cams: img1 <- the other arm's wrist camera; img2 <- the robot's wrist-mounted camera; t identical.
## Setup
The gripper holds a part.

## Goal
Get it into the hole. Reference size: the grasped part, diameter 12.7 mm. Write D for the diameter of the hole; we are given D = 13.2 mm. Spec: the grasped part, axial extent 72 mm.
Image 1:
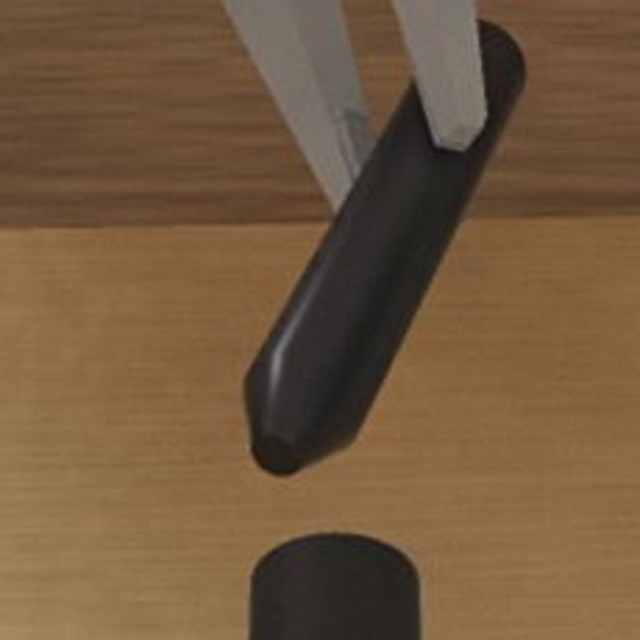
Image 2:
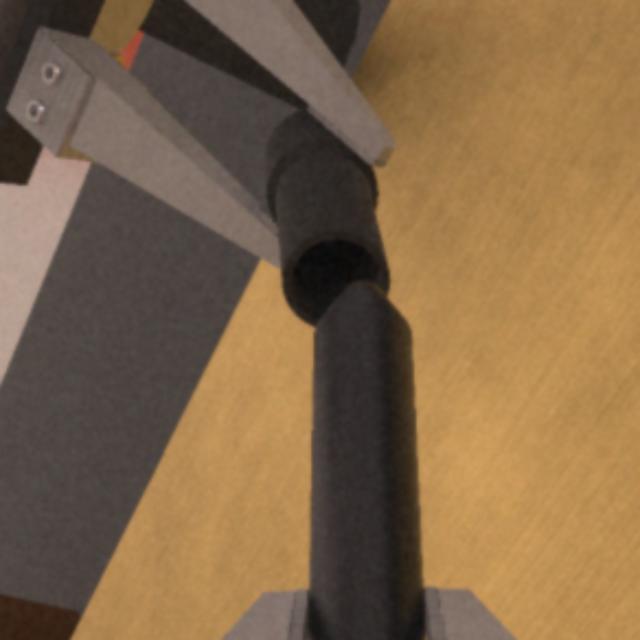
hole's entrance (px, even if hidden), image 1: [335, 586]
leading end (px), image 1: [275, 456]
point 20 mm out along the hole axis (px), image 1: [335, 421]
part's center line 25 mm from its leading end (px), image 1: [356, 302]
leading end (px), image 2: [362, 294]
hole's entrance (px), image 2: [336, 282]
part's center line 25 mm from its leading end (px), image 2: [364, 445]
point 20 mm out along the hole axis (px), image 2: [346, 348]
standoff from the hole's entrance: 15 mm
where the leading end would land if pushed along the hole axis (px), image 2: [353, 247]
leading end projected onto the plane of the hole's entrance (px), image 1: [272, 582]

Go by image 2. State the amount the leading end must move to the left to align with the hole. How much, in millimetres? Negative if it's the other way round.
3

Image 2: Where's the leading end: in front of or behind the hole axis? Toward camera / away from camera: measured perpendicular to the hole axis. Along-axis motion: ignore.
in front

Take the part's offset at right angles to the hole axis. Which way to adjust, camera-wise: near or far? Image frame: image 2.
Far.

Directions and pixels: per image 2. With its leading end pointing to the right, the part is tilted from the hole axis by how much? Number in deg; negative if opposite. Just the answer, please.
7

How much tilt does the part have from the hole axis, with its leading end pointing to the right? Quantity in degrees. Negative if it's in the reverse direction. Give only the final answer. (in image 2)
7

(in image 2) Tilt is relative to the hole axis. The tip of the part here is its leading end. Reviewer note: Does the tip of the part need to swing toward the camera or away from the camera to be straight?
The tip needs to swing 19° away from the camera.

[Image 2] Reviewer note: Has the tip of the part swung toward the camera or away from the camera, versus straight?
The tip has swung 19° toward the camera.

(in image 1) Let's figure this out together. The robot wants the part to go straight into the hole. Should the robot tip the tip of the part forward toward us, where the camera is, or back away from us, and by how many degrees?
Back away from us, 6 degrees.

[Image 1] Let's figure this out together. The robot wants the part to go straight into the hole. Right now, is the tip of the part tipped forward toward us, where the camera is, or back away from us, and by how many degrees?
Forward toward us, 6 degrees.
